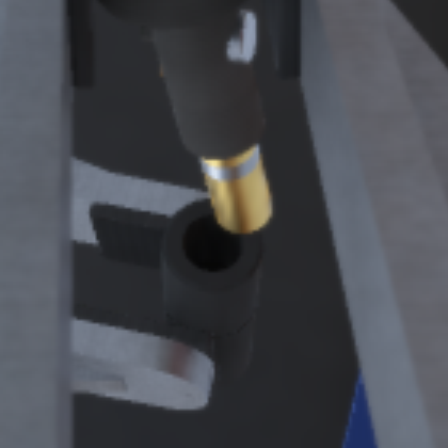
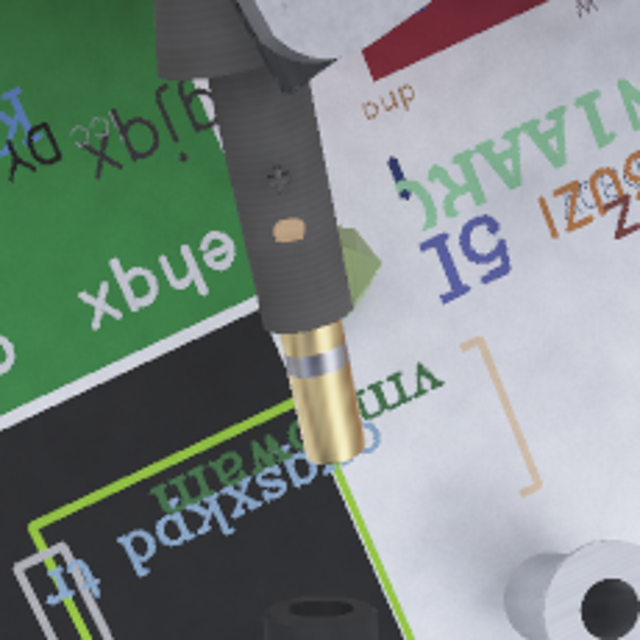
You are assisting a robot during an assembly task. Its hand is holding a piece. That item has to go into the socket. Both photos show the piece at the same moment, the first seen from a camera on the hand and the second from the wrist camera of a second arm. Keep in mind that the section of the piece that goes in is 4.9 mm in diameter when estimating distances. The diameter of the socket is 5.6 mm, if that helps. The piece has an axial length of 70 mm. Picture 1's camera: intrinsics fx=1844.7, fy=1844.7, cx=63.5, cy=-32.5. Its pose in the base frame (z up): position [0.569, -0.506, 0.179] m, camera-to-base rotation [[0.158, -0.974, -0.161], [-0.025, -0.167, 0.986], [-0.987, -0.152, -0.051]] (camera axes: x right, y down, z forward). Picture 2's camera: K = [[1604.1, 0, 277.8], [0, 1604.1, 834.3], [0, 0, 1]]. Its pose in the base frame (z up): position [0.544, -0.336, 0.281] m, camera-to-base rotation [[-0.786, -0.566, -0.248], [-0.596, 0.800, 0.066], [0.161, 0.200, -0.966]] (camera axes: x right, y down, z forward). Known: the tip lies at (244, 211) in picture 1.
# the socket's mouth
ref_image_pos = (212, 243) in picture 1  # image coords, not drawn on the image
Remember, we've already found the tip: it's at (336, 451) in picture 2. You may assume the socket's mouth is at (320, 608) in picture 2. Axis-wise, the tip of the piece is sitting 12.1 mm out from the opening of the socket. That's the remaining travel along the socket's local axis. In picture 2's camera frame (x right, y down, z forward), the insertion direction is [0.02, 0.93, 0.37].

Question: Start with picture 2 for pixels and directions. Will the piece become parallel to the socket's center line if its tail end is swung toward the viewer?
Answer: no
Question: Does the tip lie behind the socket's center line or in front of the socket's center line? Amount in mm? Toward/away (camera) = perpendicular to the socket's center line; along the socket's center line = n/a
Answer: 2.9 mm behind
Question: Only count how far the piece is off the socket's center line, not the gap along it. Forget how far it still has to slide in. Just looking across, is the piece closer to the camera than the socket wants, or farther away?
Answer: farther away
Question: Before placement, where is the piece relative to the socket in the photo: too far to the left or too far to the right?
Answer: It's too far to the right.
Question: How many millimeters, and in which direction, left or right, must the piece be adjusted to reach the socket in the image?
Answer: 1.4 mm, left
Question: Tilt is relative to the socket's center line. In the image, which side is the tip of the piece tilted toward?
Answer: Right
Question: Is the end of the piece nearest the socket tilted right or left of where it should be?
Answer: right
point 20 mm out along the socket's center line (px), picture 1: (217, 147)
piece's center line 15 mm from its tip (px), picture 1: (214, 95)
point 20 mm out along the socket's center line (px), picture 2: (317, 352)
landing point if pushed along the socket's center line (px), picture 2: (337, 599)
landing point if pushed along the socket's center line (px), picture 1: (239, 265)
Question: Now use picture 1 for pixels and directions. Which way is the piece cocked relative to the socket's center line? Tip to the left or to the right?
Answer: right
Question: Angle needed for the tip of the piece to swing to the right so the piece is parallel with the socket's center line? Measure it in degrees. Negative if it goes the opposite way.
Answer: -11.8
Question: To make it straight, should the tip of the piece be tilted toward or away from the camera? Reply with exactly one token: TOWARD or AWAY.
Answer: AWAY
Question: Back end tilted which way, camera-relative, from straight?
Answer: Away from the camera.
